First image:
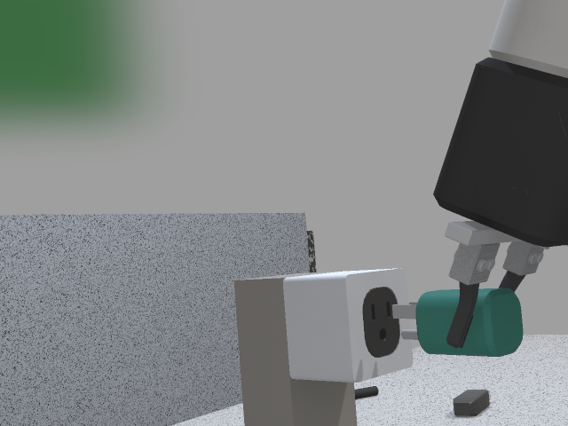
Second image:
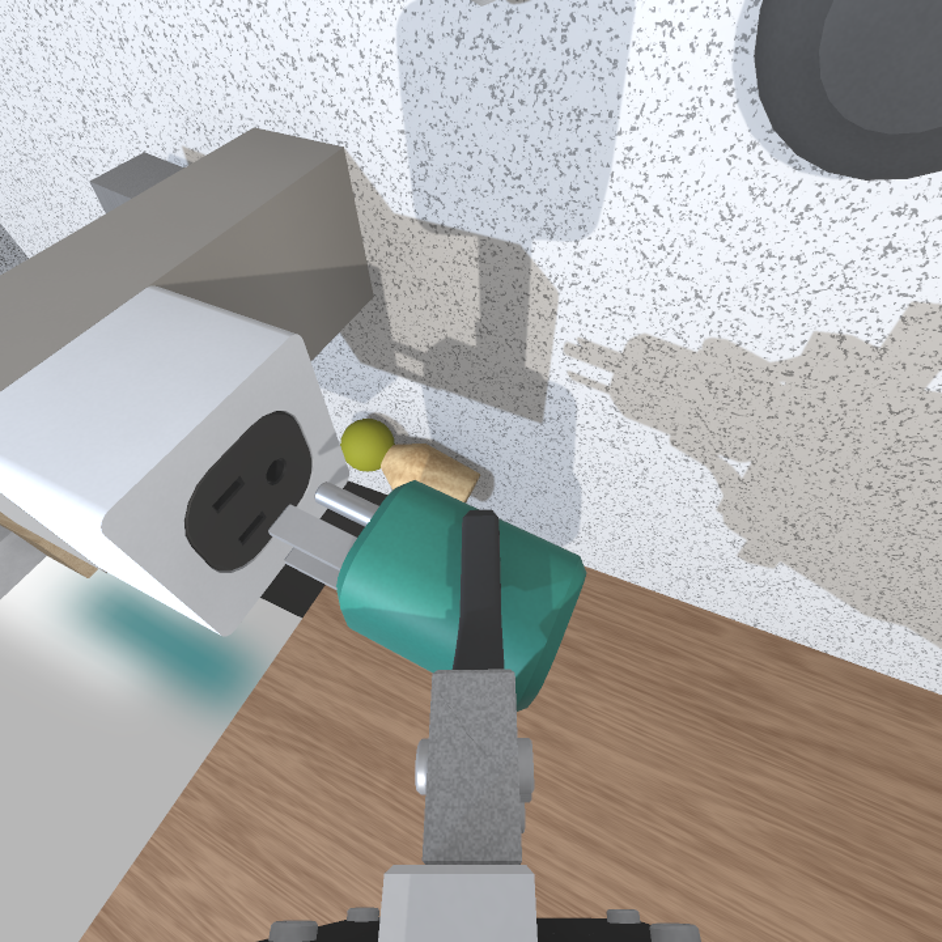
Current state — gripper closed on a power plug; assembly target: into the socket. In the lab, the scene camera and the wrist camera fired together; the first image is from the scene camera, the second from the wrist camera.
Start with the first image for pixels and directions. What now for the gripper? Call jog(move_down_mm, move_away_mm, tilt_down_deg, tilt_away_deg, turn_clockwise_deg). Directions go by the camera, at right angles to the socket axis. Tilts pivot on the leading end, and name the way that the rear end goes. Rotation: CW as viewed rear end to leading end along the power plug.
jog(0.2, 0.0, 0, 5, 0)
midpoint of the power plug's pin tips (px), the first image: (402, 321)
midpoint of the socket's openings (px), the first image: (382, 321)
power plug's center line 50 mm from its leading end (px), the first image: (498, 322)
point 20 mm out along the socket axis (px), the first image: (418, 321)
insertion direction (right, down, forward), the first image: [-0.75, 0.09, 0.65]
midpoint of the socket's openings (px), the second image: (258, 492)
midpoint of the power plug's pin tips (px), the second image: (302, 513)
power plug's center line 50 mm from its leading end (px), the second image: (534, 629)
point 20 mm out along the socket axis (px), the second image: (339, 529)
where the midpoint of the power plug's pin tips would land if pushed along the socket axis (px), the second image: (257, 493)
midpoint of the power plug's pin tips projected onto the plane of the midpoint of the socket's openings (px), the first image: (382, 321)
